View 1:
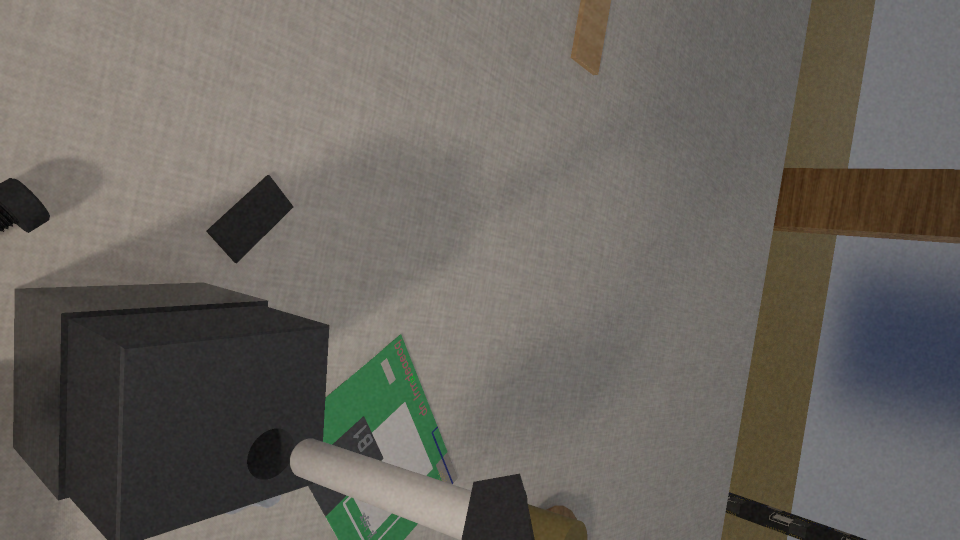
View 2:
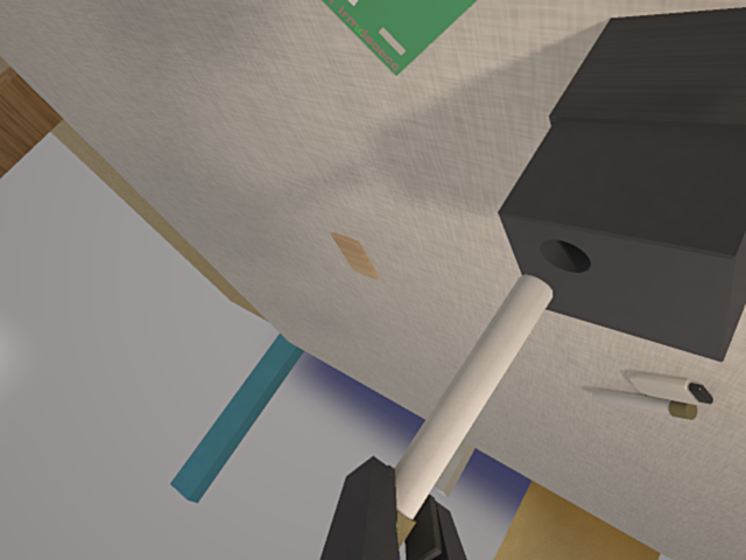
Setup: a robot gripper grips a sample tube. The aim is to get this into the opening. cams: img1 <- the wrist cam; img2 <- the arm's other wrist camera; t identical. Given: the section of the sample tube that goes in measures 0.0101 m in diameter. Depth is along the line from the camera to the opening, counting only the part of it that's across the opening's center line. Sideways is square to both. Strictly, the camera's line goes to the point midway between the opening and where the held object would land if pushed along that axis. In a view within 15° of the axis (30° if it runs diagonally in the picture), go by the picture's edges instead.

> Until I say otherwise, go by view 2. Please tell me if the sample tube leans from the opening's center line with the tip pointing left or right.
Right
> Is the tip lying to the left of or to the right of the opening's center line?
Left
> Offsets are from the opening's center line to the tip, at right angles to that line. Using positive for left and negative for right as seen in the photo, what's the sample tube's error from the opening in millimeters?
+3 mm
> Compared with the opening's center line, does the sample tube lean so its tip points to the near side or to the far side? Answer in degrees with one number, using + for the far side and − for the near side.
-5
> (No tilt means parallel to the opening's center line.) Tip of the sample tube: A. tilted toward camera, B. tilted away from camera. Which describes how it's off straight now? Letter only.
A
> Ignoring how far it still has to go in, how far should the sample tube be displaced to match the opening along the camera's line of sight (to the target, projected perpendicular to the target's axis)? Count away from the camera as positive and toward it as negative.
-3 mm
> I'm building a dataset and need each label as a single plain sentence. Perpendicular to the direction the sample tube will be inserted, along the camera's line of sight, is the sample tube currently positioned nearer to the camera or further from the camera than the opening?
It is positioned further from the camera.
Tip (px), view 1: (304, 456)
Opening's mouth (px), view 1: (271, 453)
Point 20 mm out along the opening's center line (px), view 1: (313, 478)
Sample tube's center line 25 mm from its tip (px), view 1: (370, 480)
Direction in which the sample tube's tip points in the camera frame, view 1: [-0.81, -0.06, 0.58]
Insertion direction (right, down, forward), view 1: [-0.75, -0.12, 0.65]
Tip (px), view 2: (537, 285)
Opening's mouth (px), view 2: (564, 256)
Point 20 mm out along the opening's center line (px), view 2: (531, 316)
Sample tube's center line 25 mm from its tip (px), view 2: (487, 361)
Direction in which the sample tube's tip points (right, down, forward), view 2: [0.58, -0.79, 0.21]
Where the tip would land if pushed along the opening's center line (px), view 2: (552, 256)
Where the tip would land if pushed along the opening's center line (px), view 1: (283, 445)
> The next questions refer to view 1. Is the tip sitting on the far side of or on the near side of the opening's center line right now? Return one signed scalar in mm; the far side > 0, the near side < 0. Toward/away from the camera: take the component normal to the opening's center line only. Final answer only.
2
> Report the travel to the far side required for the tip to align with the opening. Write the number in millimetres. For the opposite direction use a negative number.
-2
